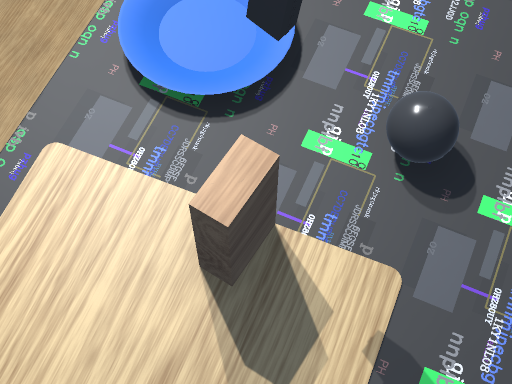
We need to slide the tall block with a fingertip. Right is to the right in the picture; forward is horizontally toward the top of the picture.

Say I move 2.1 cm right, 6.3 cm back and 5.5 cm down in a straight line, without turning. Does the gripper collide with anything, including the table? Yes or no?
No
